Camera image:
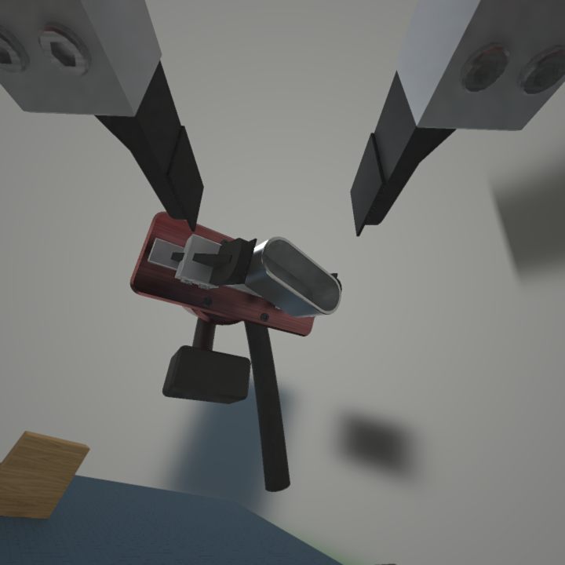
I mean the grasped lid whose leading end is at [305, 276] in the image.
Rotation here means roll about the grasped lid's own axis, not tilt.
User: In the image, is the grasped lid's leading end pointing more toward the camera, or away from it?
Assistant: Toward

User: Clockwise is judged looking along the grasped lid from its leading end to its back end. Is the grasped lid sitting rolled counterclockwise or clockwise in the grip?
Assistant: Clockwise

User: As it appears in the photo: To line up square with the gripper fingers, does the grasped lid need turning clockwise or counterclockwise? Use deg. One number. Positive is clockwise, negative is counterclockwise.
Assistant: -15

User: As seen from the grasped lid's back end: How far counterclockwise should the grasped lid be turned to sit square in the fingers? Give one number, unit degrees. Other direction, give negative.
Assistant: -15

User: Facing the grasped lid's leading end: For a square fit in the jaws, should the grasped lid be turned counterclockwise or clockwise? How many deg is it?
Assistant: 15° counterclockwise
